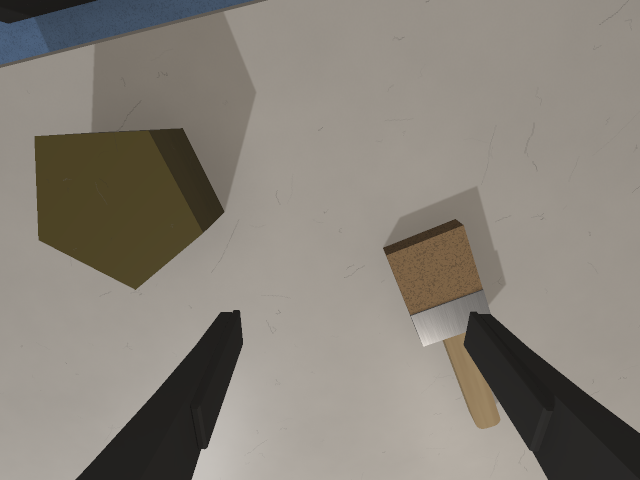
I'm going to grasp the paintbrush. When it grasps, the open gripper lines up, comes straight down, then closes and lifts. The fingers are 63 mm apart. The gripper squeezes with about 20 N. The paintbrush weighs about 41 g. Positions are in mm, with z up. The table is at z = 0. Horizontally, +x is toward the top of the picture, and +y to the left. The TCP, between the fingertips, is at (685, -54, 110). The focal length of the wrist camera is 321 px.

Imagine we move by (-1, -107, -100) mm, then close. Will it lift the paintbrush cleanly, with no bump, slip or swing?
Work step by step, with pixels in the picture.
Open fingertips: (468, 222) and (578, 223)
Their height above the table: 9 mm
Way in: a finger hits the paintbrush at (465, 232).
Answer: No

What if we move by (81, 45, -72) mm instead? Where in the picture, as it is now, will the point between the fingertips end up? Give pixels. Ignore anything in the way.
(231, 49)

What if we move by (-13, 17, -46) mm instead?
(302, 288)
